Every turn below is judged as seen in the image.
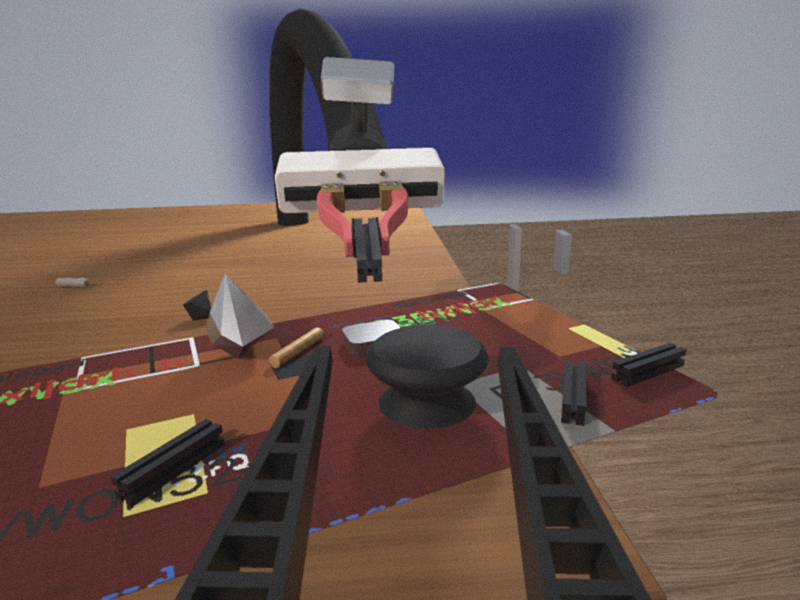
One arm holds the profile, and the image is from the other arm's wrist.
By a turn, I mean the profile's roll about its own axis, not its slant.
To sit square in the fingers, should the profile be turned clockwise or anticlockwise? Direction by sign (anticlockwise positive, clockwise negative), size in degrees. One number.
0.0
